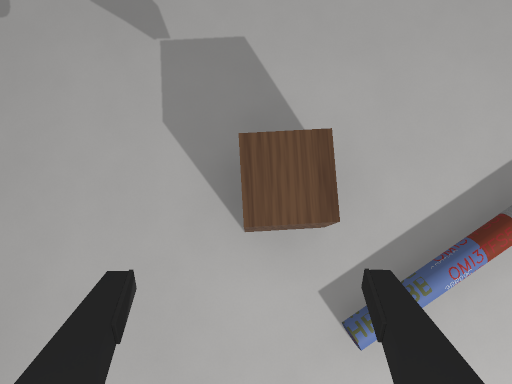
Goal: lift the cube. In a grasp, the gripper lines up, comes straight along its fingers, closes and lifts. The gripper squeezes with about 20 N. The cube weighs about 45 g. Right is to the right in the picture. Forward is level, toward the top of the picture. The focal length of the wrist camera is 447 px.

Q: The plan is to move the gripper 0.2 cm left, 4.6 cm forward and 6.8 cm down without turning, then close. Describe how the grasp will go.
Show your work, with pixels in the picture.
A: Open fingertips: [169, 176] and [321, 176]
Their height above the table: 1.9 cm
Way in: a finger hits the cube at [331, 221].
Answer: A finger hits the cube on the way in.

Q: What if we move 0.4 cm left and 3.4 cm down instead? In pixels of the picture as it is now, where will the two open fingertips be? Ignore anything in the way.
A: [146, 275] and [331, 274]

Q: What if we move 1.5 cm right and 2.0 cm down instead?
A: [188, 275] and [388, 274]

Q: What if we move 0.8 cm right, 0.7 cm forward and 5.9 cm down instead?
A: [184, 255] and [346, 255]

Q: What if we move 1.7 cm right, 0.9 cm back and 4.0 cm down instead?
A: [199, 295] and [378, 294]
